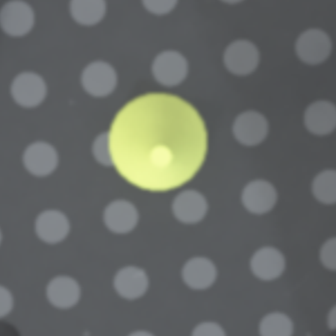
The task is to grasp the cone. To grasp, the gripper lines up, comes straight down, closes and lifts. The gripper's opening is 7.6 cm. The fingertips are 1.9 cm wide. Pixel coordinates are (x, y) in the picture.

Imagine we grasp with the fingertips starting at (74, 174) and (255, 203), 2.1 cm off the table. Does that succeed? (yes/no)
no
